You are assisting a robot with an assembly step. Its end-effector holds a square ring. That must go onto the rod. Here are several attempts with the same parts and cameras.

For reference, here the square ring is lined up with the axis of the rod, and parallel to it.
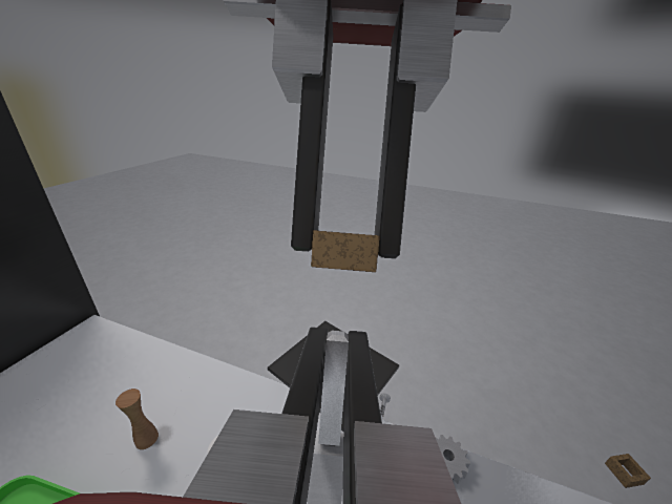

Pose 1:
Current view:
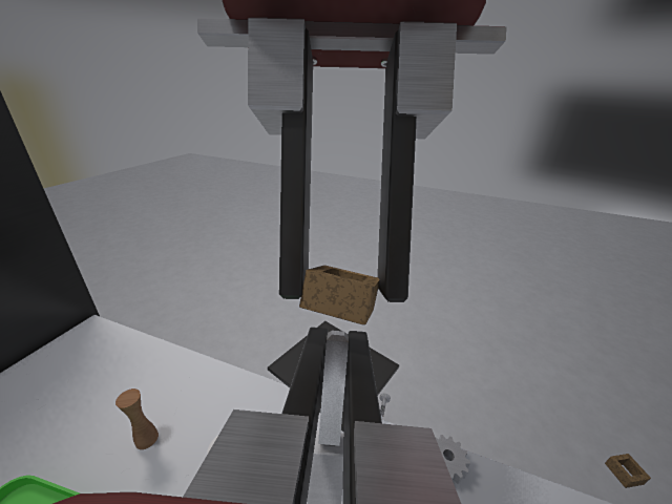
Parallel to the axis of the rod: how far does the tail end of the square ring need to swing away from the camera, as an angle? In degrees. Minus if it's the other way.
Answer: 0
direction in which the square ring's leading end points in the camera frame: [-0.20, 0.98, 0.08]

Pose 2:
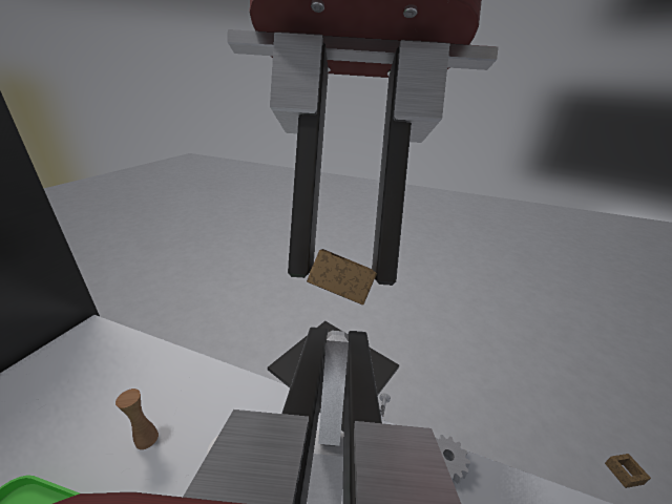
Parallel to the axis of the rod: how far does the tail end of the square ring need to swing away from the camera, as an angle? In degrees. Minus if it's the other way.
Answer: -2
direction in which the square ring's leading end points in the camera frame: [-0.38, 0.92, 0.03]

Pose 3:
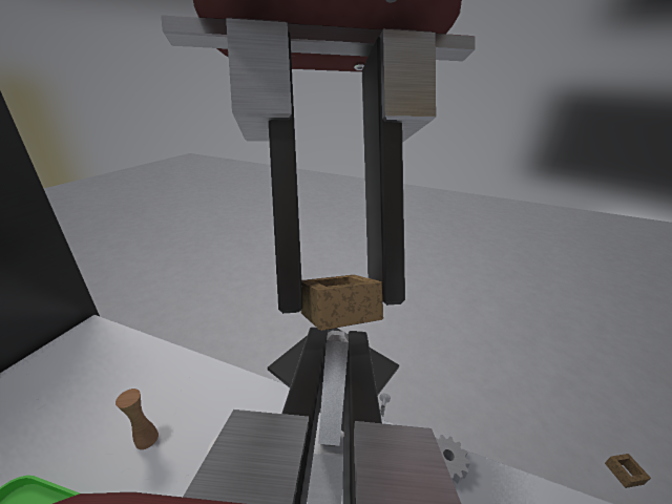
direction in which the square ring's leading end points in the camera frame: [0.05, 1.00, 0.07]

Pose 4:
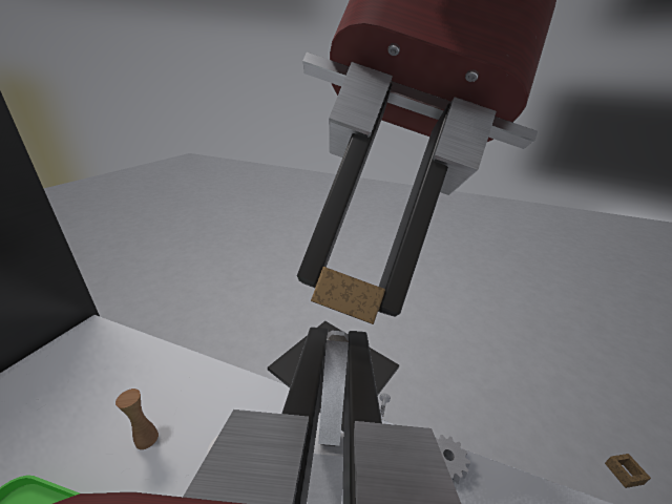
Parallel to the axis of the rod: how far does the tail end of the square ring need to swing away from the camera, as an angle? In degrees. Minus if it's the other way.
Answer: -14
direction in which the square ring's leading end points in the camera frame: [-0.35, 0.93, -0.16]
